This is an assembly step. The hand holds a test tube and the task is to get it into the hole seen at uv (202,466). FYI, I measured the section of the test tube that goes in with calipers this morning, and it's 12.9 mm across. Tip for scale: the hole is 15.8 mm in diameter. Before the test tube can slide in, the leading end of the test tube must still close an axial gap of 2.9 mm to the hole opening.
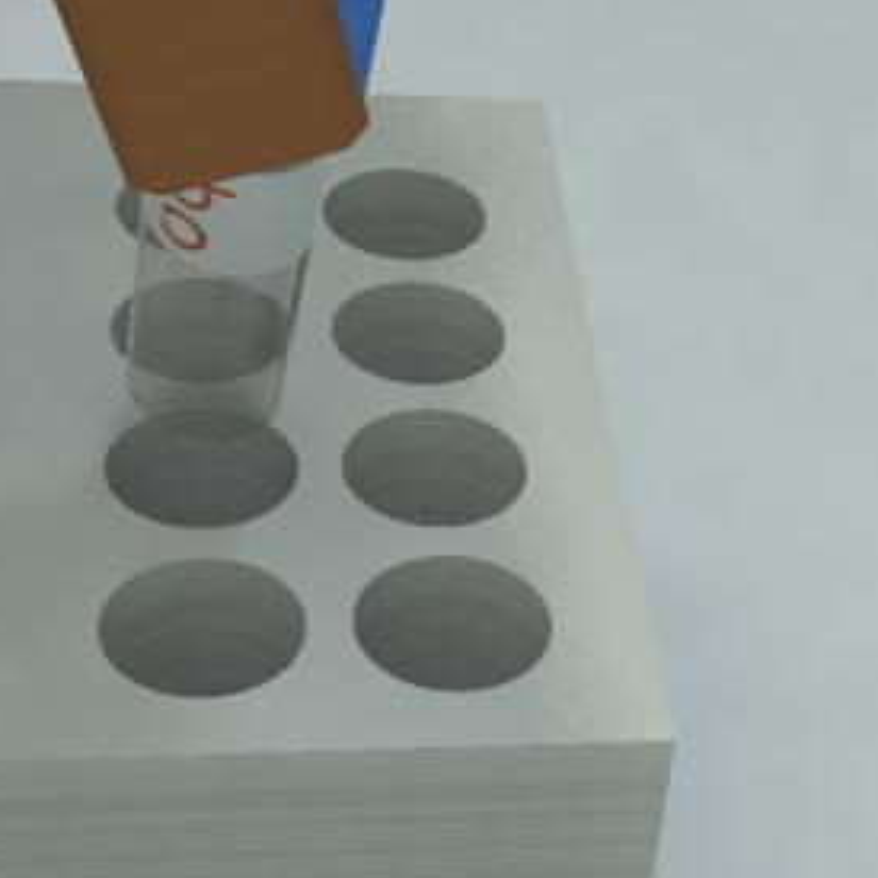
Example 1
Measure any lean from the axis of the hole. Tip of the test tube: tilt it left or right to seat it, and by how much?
Right by 7°

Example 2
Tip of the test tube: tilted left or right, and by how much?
Left by 7°

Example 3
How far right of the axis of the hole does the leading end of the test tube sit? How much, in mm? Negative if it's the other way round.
1

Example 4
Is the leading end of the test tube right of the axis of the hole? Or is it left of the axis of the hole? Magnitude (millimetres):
right, 1 mm

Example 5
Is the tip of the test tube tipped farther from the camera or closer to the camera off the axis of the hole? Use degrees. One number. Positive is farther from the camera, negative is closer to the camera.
14

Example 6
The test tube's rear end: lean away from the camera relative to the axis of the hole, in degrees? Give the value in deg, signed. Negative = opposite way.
-14

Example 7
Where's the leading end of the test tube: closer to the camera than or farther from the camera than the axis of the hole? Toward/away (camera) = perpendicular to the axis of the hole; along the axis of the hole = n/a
farther
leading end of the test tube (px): [203, 385]
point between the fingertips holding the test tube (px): [233, 72]
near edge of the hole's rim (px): [206, 528]
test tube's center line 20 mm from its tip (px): [228, 221]
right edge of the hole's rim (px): [298, 464]
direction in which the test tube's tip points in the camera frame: [-0.31, 0.47, 0.83]
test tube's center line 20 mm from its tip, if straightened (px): [191, 177]
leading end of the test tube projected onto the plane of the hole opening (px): [205, 412]
